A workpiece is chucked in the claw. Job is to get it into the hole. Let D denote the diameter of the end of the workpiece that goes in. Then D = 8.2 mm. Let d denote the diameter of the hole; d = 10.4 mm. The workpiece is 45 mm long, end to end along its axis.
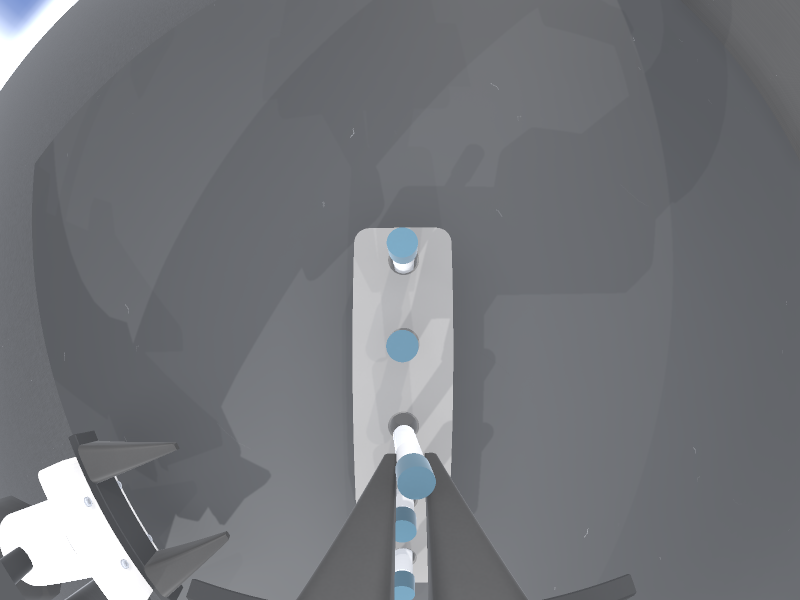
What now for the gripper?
Tilt the workpiece's tail end 5° left, pivoting on its tip. Shift the workpiece 2.8 mm to the near side. Then push it straight in.

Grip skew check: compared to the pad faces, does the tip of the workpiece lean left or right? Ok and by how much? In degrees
Left, 5°
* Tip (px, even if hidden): (403, 434)
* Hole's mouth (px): (403, 426)
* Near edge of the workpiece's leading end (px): (404, 425)
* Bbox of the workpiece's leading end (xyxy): [394, 425, 413, 443]
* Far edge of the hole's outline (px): (402, 438)
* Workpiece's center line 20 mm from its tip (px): (408, 451)
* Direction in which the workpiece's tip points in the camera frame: [-0.06, 0.11, 0.99]
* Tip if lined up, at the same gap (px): (403, 427)
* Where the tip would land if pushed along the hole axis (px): (403, 433)
